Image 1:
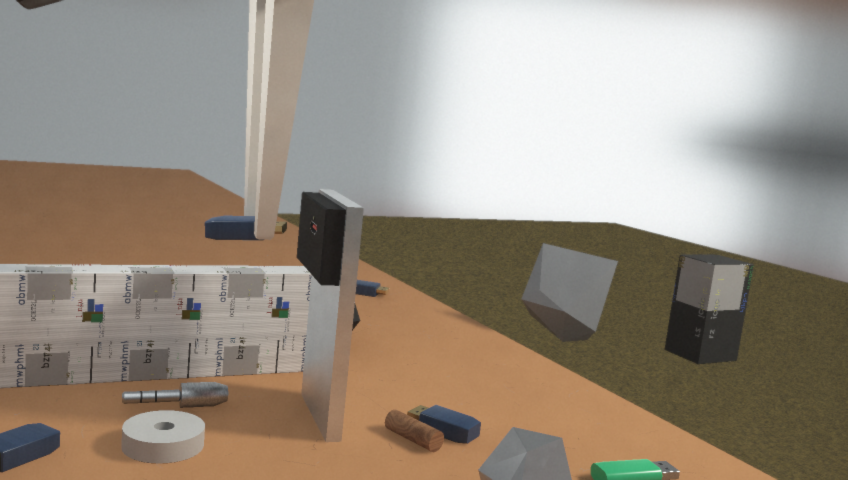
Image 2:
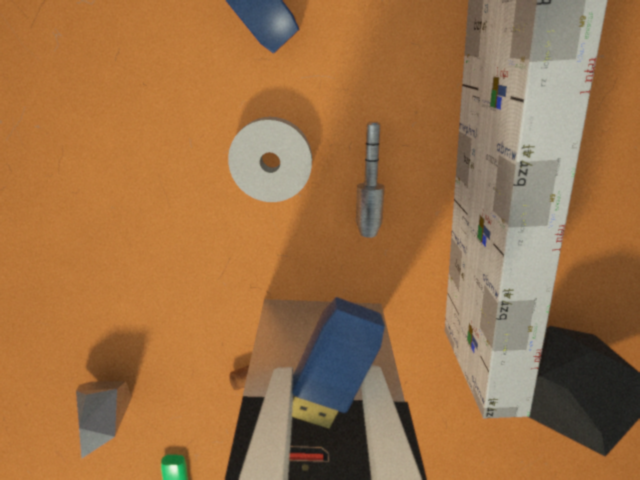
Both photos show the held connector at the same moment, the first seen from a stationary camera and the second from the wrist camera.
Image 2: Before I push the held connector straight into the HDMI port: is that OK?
No. Swing the held connector's rear end 20° left and 6° toward the camera, pivoting on its leading end. Shift the held connector 0.9 mm toward the camera. Then push it straight in.

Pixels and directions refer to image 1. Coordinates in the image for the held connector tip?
[284, 228]

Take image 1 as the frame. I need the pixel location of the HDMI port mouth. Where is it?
[313, 227]

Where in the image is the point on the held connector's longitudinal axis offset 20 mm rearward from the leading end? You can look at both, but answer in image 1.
[246, 227]

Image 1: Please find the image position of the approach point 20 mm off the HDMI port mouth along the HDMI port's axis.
[275, 225]

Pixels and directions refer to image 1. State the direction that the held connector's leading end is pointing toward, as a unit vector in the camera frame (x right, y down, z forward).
[1.00, 0.01, -0.01]

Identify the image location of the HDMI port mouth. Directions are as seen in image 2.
[305, 453]

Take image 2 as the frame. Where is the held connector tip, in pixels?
[307, 416]

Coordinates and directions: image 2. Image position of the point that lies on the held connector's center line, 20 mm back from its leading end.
[333, 365]

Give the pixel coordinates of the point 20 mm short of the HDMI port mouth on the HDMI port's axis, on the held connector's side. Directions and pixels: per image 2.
[307, 406]

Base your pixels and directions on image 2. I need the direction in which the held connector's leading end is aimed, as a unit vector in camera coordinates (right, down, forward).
[-0.38, 0.88, 0.28]

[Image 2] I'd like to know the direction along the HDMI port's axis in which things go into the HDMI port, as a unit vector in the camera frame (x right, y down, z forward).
[-0.05, 0.91, 0.41]

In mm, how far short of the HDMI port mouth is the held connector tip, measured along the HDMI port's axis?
14.9 mm

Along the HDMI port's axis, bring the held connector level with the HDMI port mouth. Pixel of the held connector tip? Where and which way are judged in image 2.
[306, 451]

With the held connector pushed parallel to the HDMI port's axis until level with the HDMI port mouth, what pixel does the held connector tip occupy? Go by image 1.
[313, 229]
